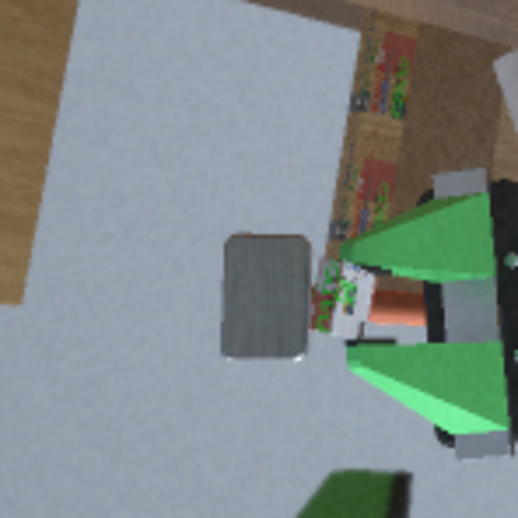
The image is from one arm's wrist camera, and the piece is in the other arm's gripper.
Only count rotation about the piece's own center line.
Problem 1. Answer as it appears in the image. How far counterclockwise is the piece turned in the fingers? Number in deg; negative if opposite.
-14
